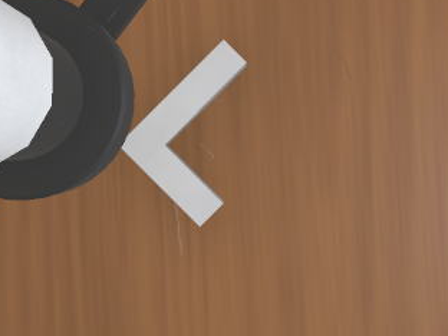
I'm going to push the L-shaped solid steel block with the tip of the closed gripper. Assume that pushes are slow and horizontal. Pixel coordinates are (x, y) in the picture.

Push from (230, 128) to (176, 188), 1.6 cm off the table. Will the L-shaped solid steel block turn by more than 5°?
Yes
